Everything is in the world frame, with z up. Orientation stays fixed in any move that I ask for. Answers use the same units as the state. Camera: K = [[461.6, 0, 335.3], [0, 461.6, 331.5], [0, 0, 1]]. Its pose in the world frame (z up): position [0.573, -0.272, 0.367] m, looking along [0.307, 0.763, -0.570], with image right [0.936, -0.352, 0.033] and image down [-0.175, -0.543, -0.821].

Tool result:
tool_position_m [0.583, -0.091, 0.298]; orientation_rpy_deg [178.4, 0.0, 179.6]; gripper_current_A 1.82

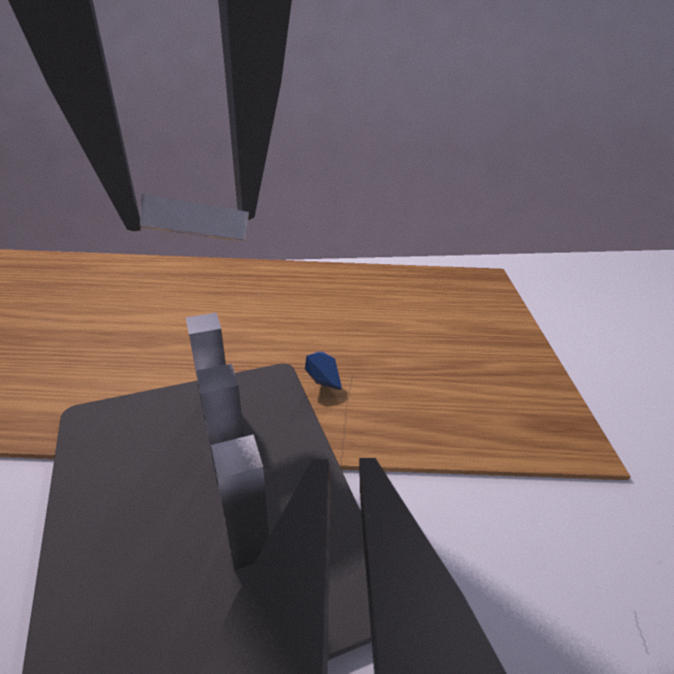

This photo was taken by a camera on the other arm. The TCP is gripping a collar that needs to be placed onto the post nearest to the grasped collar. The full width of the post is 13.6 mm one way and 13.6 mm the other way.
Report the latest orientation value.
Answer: [178.4, 0.0, 179.6]
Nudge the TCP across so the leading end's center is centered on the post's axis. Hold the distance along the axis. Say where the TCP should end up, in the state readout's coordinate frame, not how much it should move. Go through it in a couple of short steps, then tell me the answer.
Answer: Now at [0.583, -0.091, 0.298]
Move by [-0.001, -0.002, 0.000]
x: 0.583 - 0.001 = 0.582
y: -0.091 - 0.002 = -0.093
z: 0.298 + 0.000 = 0.298
Answer: [0.582, -0.093, 0.298]
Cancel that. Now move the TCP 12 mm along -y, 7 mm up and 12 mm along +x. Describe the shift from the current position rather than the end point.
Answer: [0.012, -0.012, 0.007]
